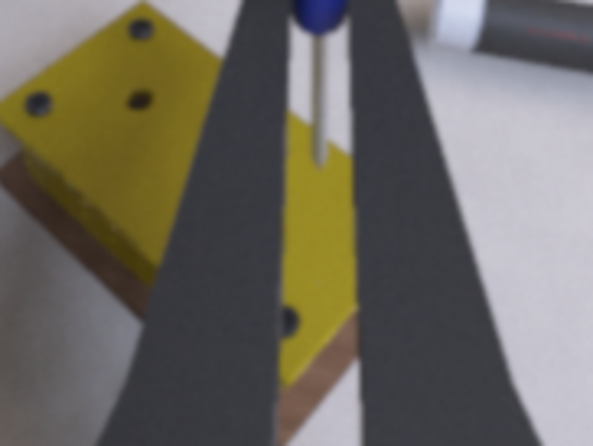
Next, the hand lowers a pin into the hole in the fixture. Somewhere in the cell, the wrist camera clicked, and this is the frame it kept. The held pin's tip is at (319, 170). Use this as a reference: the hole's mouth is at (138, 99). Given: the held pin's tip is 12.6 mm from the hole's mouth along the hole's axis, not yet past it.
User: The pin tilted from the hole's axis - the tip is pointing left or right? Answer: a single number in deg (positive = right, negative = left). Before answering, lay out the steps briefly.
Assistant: Tip at (319, 170)
20 mm back along its center line: (319, 62)
If it were straight, that would be at (333, 80)
The difference has a component of 12.7 px left
At about 8.41 px/mm, that's 12.7 / 8.41 = 1.5 mm
Its top leans asin(1.5 / 20) = 4° that way, so its tip points right
=> +4

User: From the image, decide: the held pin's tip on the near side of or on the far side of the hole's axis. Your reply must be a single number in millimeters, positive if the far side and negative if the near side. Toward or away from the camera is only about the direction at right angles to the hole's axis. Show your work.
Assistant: Tip at (319, 170), hole at (138, 99)
Gap along the axis ≈ 12.6 mm
Pushed straight in, it lands at (311, 217)
Its miss has a component of 119.7 px to the near side
Scale that way ≈ 5.8 px/mm
Offset = 119.7 / 5.8 = 20.6 mm
=> -20.6

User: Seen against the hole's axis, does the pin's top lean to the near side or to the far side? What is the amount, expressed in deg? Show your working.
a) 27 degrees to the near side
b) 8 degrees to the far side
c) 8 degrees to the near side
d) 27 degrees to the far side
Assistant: Tip at (319, 170)
20 mm back along its center line: (319, 62)
If it were straight, that would be at (333, 80)
The difference has a component of 19.5 px to the far side
At about 6.8 px/mm, that's 19.5 / 6.8 = 2.9 mm
Its top leans asin(2.9 / 20) = 8° that way, so its tip points to the near side
=> b

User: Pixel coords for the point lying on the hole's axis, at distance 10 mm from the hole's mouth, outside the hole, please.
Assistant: (134, 59)

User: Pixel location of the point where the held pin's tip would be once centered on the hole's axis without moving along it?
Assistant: (133, 48)
